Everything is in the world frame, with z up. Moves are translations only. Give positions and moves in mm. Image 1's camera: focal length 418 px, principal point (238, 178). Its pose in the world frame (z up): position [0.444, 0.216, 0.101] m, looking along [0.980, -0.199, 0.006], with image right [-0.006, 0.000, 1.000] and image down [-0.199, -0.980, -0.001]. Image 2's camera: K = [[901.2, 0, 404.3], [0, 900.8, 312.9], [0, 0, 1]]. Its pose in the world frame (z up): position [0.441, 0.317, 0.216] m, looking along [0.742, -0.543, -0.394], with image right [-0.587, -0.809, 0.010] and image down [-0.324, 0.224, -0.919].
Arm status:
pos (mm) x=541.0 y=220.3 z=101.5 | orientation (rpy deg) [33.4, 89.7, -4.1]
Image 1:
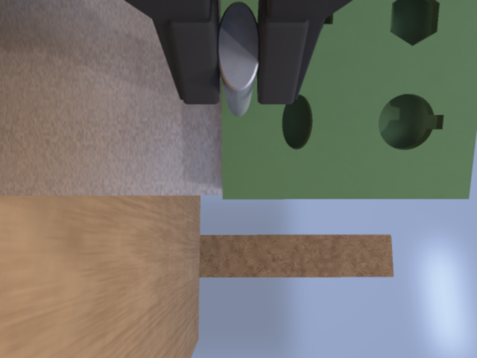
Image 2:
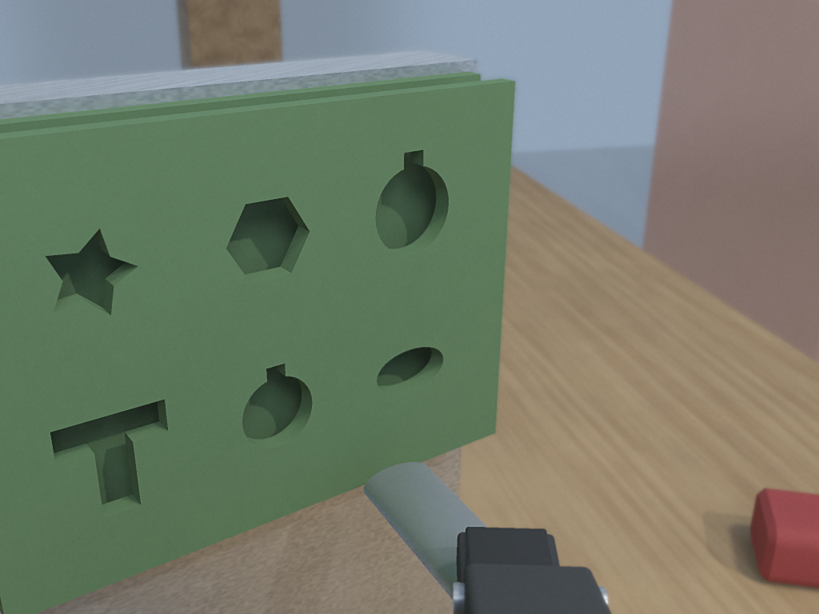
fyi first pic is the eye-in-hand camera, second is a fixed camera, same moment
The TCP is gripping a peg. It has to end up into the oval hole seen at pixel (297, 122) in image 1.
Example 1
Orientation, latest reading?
[33.4, 89.7, -4.1]

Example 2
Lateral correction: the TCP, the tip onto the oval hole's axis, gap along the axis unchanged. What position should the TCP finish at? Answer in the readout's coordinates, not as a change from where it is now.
x=541.0 y=209.6 z=122.1

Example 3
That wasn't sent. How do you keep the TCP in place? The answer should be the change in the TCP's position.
x=0.0 y=0.0 z=0.0
